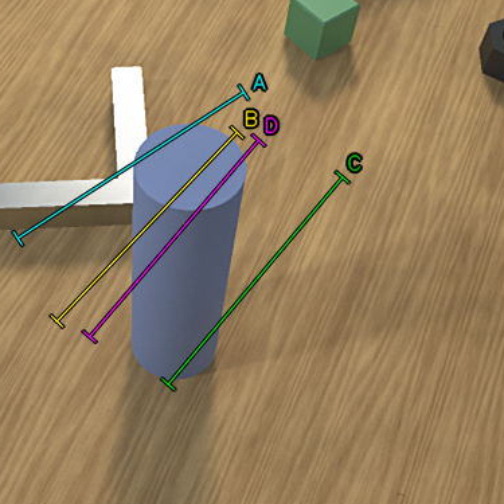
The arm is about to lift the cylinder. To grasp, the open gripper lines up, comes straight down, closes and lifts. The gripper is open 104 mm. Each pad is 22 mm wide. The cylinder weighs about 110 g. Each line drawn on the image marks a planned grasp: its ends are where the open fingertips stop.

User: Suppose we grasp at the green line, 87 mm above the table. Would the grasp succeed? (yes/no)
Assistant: no
